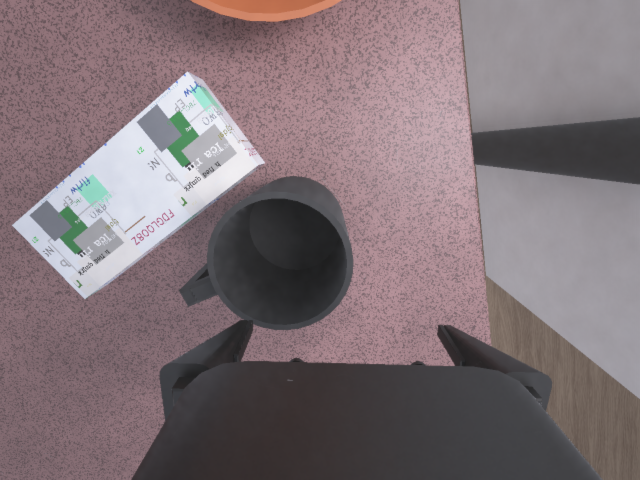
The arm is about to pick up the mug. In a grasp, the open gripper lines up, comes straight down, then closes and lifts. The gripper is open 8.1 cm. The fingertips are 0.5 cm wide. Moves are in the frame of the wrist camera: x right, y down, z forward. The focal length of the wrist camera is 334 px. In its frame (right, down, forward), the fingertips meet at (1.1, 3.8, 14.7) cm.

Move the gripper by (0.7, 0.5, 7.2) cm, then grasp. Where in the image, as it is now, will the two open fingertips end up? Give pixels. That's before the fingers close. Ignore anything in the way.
(285, 305) and (409, 308)

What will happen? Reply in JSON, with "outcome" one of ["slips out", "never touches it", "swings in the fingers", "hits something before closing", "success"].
{"outcome": "hits something before closing"}
